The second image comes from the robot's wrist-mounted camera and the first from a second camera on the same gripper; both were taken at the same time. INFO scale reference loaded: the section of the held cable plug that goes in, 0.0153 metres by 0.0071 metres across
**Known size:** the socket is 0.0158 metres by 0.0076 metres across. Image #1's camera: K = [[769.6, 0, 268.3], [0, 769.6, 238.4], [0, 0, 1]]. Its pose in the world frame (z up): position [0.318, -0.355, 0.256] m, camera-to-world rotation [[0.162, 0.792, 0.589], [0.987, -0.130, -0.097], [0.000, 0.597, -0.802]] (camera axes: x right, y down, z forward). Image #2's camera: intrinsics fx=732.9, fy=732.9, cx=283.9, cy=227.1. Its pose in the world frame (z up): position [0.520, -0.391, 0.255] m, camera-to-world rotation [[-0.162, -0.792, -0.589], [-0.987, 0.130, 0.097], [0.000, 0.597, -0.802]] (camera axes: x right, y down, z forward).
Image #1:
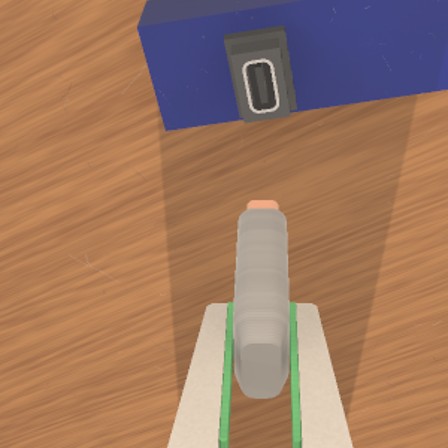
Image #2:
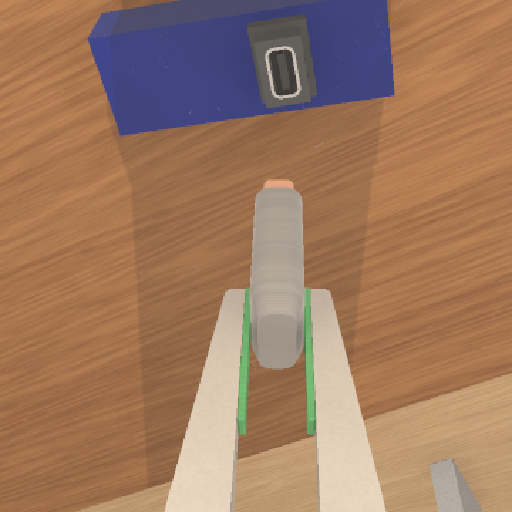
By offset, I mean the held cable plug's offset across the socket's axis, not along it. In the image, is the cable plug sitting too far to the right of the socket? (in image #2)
No
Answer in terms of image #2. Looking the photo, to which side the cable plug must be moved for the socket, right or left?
Right
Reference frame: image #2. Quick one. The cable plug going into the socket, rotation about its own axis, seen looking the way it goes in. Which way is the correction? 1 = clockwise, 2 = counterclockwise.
2
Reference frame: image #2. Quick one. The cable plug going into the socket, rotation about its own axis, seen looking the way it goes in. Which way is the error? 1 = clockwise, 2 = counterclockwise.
1
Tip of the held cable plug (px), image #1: [262, 226]
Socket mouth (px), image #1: [261, 86]
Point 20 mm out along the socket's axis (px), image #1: [260, 117]
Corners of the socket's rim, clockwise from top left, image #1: [244, 64], [269, 61], [277, 107], [253, 111]
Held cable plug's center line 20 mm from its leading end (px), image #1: [262, 282]
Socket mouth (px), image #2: [283, 73]
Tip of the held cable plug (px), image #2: [278, 205]
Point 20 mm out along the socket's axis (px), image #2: [283, 101]
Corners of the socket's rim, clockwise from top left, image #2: [267, 51], [291, 48], [298, 93], [275, 96]
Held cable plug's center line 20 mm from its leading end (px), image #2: [278, 258]
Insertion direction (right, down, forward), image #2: [0.00, -0.60, 0.80]
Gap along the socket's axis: 74 mm
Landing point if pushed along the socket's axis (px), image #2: [280, 73]
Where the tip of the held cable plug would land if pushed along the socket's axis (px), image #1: [264, 86]
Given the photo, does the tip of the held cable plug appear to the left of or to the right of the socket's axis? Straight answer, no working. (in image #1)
Right
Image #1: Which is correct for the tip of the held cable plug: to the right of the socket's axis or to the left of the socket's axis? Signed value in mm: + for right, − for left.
1
